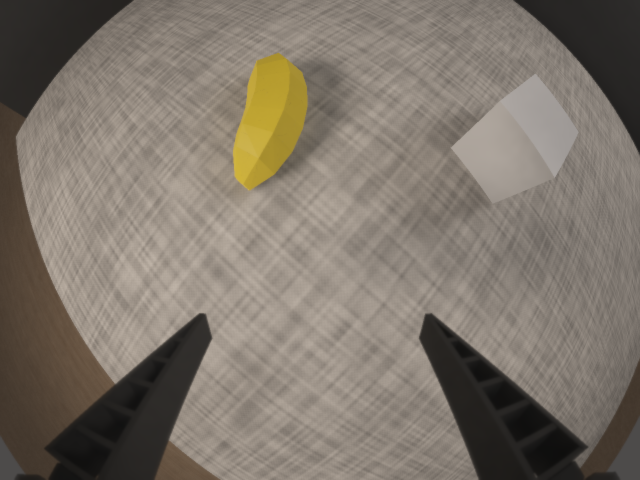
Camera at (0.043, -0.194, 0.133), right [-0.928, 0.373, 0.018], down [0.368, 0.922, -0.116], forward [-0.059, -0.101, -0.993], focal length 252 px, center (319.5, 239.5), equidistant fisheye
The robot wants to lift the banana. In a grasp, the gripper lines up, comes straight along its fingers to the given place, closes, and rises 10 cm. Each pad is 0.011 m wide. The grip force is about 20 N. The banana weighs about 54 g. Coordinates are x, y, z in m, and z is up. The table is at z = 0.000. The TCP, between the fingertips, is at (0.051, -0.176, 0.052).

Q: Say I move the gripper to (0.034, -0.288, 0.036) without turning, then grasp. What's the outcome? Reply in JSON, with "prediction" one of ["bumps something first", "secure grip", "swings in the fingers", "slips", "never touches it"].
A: {"prediction": "never touches it"}
